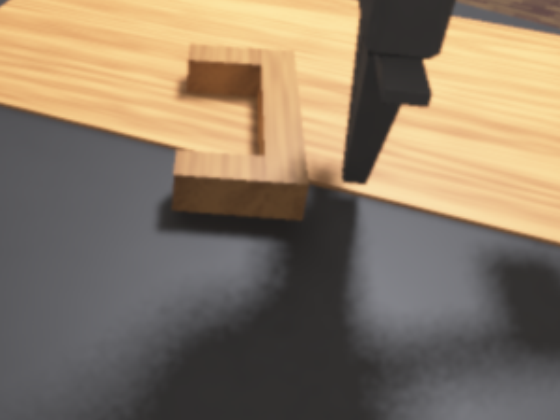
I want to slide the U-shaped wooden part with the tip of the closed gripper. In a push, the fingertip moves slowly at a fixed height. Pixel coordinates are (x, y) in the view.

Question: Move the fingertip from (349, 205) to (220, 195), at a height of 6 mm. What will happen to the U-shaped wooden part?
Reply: It slides, and turns clockwise by about 25° (seen from above).
